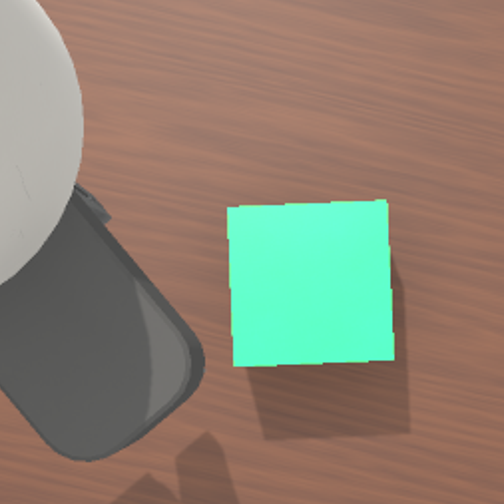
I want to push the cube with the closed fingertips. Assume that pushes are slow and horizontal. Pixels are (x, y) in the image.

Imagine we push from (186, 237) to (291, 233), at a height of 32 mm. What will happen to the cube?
It slides, and turns clockwise by about 30° (seen from above).

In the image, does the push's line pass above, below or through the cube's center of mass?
Above it

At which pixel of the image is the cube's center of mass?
(311, 287)

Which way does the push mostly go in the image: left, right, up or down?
right
